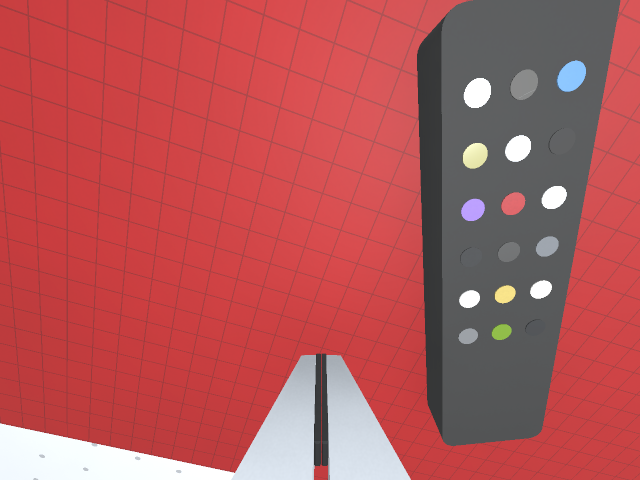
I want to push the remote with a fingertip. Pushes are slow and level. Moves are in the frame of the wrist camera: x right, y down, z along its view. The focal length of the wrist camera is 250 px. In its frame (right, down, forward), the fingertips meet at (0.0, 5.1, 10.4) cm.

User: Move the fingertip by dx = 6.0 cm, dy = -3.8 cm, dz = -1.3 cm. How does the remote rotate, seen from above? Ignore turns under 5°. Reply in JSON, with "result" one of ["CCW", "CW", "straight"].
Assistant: {"result": "straight"}
